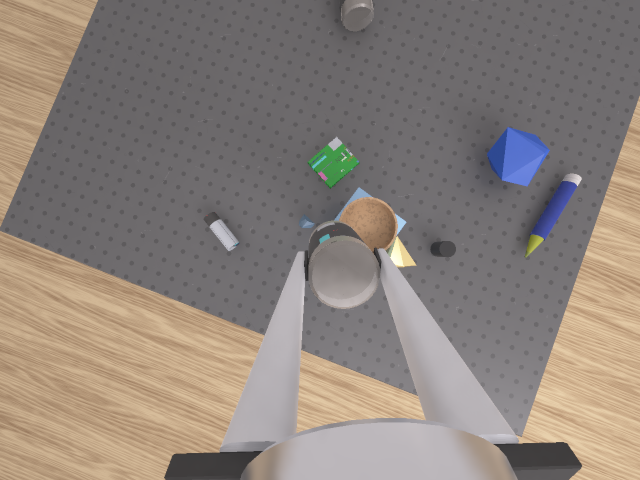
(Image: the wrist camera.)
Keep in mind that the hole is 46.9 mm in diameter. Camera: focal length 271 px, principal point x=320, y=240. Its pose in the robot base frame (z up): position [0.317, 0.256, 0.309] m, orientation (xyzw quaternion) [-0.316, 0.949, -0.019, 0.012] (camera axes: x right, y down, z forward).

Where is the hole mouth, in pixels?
x=368, y=226

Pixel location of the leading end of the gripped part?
x=333, y=244

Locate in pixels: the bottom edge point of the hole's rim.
x=368, y=253

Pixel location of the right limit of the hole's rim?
x=395, y=226

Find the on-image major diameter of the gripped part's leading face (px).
45

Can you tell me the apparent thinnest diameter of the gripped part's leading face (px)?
43

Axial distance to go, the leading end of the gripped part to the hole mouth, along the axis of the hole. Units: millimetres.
Hard to tell from nearly end-on: roughly 8 to 32 mm. A side view would settle it.

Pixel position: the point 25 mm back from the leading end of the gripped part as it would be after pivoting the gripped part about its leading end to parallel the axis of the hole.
x=335, y=243

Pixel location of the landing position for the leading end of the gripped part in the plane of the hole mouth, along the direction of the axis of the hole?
x=332, y=245

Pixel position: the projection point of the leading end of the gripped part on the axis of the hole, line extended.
x=372, y=224

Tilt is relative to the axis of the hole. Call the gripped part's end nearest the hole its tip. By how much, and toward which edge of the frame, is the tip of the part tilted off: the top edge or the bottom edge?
16° toward the top edge

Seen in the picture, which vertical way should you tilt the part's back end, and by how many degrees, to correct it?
Up, 16°

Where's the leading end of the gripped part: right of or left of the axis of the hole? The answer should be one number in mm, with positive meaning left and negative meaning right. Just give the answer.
30.4

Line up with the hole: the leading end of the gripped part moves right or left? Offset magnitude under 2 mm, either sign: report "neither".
right

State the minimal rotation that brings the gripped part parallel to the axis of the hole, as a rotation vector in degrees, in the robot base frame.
[11, 12, 0]

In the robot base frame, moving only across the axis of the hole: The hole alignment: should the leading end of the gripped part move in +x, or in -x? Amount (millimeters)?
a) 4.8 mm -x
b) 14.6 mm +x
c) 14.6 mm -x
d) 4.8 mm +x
c

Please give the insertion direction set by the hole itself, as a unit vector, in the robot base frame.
[0.00, 0.00, -1.00]

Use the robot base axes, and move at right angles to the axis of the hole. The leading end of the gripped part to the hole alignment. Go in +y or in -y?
-y

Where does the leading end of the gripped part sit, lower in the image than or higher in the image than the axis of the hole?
lower

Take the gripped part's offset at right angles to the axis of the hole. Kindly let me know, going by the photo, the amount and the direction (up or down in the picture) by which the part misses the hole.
Down, 16.3 mm

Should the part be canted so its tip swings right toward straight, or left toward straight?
Right
